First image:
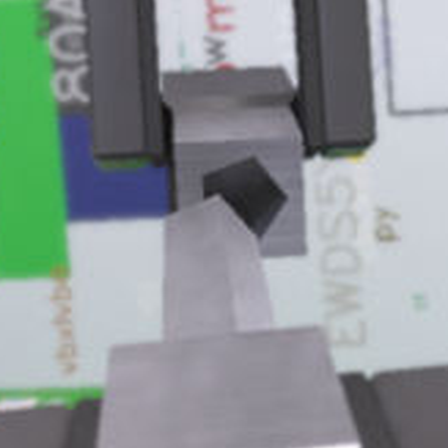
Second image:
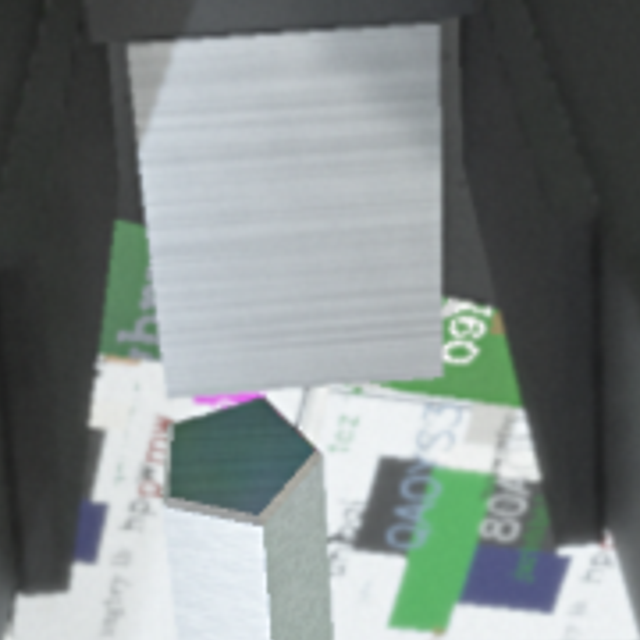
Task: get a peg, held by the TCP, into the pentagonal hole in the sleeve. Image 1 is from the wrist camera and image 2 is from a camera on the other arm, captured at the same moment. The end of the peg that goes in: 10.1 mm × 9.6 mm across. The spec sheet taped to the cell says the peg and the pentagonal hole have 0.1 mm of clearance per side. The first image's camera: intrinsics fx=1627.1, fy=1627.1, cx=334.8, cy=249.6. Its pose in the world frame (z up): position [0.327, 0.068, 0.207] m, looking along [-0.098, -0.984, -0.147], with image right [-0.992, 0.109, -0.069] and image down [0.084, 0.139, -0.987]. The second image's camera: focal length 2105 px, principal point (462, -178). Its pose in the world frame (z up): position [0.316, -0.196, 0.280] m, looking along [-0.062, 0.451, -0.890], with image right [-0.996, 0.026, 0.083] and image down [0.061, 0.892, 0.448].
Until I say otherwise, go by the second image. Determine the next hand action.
Turn the peg 2 degrees clockwise, as seen from its back end. Shift the peg 4.4 mm right and 1.3 mm to the near side. Then push it straight in.
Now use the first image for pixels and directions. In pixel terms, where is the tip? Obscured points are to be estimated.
(206, 241)
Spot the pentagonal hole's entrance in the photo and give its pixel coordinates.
(241, 200)
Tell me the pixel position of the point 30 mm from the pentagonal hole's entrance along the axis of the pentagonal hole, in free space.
(254, 263)
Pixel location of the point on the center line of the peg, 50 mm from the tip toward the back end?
(221, 388)
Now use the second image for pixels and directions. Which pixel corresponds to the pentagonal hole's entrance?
(299, 292)
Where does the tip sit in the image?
(235, 455)
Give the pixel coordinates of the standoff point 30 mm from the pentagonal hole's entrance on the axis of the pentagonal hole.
(319, 634)
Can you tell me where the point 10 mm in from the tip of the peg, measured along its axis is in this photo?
(244, 565)
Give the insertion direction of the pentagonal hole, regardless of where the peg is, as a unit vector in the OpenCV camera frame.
[0.00, -0.85, -0.53]
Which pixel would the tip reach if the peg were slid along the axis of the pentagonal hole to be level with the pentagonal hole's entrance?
(220, 283)
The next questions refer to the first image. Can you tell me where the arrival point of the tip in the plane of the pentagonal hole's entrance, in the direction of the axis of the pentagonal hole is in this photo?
(204, 212)
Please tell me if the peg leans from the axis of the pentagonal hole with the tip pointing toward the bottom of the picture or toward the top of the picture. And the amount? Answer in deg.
0 degrees
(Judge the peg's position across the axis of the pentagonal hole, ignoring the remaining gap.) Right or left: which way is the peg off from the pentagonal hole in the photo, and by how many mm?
Left, 4.4 mm
